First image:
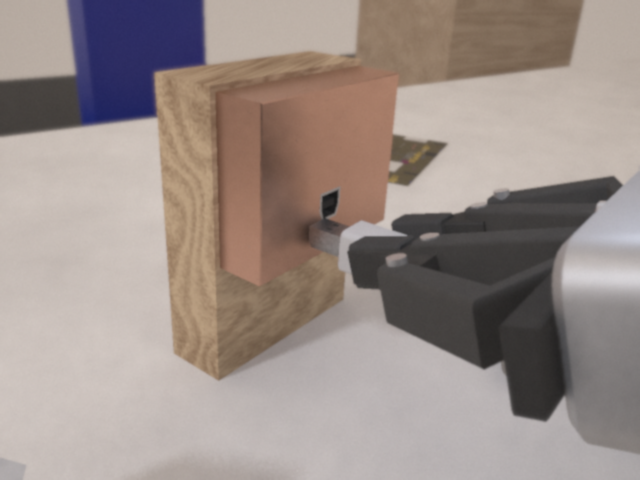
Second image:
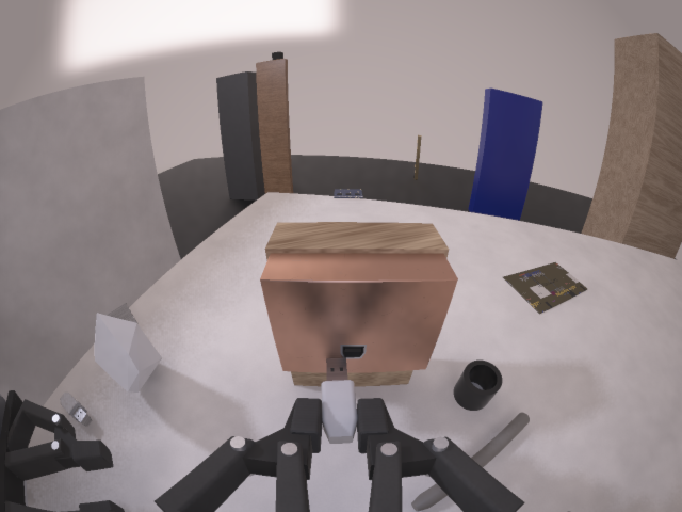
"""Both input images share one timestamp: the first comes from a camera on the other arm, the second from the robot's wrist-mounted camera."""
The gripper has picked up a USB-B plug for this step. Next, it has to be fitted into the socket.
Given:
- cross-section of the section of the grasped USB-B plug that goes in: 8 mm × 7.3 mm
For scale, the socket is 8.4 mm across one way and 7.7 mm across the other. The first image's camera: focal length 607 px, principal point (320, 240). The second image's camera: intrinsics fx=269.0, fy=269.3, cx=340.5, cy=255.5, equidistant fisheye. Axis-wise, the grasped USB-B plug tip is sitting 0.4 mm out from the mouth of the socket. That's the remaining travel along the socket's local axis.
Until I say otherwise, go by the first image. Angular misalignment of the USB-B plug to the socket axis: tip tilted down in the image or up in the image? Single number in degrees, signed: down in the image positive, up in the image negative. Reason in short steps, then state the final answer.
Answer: Tip at (316, 232)
10 mm back along its center line: (343, 242)
If it were straight, that would be at (342, 242)
The difference has a component of 0.5 px up in the image
At about 3.41 px/mm, that's 0.5 / 3.41 = 0.1 mm
Its tail end leans asin(0.1 / 10) = 1° that way, so its tip points down in the image
Final answer: 1
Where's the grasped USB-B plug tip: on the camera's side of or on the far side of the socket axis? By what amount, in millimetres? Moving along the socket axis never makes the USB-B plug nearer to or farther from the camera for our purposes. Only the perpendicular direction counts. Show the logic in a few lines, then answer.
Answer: The first image: tip at (316, 232), socket at (329, 204)
The second image: tip at (336, 362), socket at (353, 351)
Let g be the gap along the axis, d the offset away from the first image's camera, and s the offset downward in the first image
s ≈ 9.5 mm
In the first image it looks -1.2 mm out along the axis: 0.84 g + 0.54 d - 0.02 s = -1.2
In the second image it looks -7.1 mm across the axis (right is positive): 0.85 d - 0.53 s = -7.1
Solving: g = 0.4 mm, d = -2.4 mm
Final answer: camera's side, 2.4 mm
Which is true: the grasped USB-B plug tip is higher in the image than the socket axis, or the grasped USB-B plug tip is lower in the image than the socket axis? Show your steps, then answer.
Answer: Tip at (316, 232), socket at (329, 204)
Gap along the axis ≈ 0.4 mm
Pushed straight in, it lands at (315, 232)
Its miss has a component of 31.3 px down in the image
Scale that way ≈ 3.3 px/mm
Offset = 31.3 / 3.3 = 9.5 mm
Final answer: lower
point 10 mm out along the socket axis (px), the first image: (356, 213)
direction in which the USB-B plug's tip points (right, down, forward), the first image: [-0.82, -0.29, 0.49]
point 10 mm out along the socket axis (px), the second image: (353, 372)
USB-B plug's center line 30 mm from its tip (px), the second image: (340, 430)
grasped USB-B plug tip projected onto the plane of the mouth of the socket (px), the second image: (336, 362)
